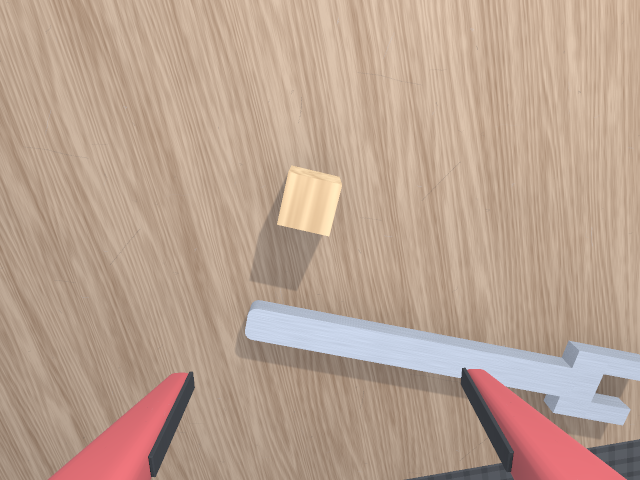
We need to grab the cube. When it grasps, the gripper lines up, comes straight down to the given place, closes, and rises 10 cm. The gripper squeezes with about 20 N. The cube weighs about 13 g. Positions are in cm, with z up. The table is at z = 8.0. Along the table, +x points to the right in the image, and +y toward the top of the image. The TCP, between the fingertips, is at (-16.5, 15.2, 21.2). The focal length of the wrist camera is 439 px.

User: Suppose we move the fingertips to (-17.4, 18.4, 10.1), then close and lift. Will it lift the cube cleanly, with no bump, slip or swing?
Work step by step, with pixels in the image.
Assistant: Open fingertips: (230, 199) and (383, 197)
Their height above the table: 2.1 cm
Way in: clear.
The fingers overlap it by 0.7 cm from their tips.
Width at the pads: 2.9 cm
Once gripped, the pads press on it about 15° from head-on.
Weight: about 13 g
Center of mass: (309, 199), 0.2 cm horizontally from the middle of where it's gripped
The pads can hold that.
Answer: Yes

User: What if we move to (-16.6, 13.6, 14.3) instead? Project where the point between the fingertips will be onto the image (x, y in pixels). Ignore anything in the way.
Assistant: (322, 319)

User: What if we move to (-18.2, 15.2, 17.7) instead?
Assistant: (281, 322)

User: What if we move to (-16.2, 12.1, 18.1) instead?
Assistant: (333, 400)

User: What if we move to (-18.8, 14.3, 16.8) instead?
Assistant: (267, 332)

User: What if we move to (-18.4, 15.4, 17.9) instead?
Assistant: (275, 320)

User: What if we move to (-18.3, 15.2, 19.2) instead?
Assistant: (273, 343)

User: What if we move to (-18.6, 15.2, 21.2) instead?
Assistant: (259, 377)
